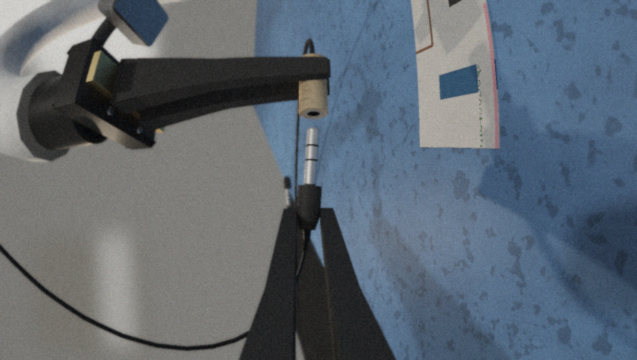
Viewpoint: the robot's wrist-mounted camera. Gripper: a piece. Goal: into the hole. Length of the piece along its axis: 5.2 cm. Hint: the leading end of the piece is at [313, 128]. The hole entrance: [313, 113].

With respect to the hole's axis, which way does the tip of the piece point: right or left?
Right
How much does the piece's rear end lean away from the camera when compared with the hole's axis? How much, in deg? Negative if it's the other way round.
5.2
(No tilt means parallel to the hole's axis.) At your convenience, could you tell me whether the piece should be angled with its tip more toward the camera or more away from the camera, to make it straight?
Away
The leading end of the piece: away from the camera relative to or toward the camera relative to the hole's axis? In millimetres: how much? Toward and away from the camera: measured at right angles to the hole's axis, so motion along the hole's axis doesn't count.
Toward, 1.7 mm
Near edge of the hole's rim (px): [313, 111]
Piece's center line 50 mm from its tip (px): [307, 225]
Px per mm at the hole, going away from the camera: 0.7
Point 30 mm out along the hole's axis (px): [314, 168]
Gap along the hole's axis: 9.1 mm
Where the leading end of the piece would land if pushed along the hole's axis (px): [313, 112]
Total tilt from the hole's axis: 6.9°
